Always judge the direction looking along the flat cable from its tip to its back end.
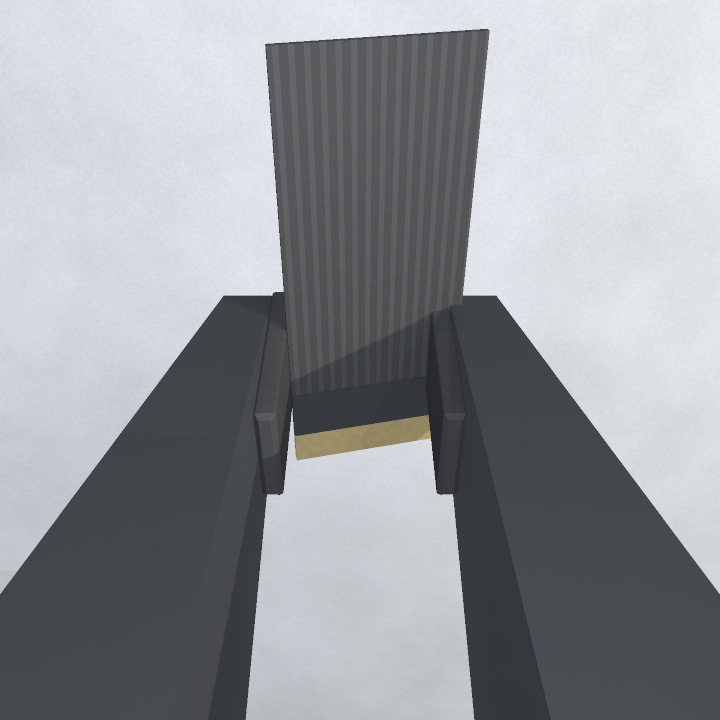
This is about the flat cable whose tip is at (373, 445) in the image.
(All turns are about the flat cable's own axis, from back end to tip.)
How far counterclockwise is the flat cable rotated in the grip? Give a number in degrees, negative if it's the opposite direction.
-13
